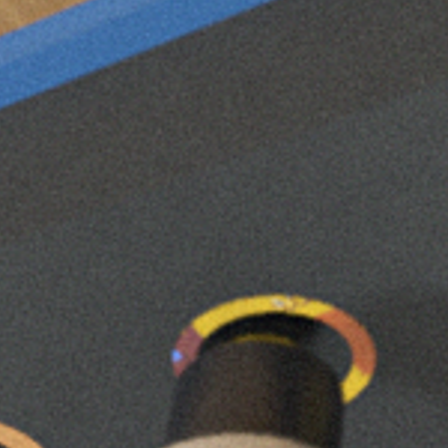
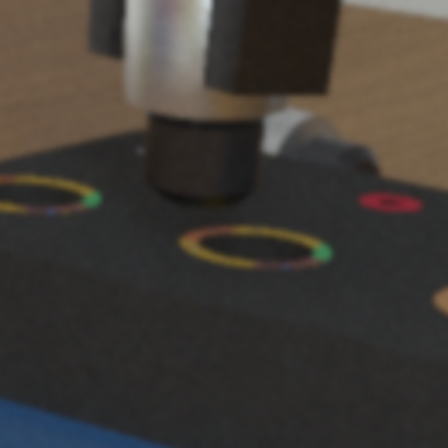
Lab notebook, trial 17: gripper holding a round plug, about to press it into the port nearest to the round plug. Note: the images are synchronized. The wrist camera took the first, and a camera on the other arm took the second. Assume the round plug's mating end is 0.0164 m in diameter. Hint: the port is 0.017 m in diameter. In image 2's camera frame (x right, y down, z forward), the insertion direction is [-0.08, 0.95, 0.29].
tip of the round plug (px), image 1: (262, 374)
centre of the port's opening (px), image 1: (274, 361)
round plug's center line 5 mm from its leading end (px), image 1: (256, 422)
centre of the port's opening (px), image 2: (256, 247)
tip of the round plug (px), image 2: (201, 195)
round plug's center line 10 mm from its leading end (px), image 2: (205, 126)
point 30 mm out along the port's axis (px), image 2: (273, 38)
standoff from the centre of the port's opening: 8.2 mm
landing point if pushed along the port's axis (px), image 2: (197, 252)
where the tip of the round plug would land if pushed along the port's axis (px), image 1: (268, 301)
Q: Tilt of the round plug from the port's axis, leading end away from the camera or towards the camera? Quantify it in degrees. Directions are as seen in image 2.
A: 3° away
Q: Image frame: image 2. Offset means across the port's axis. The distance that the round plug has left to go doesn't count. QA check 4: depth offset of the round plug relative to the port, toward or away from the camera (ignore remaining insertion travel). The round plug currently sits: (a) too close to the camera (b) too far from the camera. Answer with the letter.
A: a
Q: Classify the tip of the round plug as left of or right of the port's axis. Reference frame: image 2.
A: left
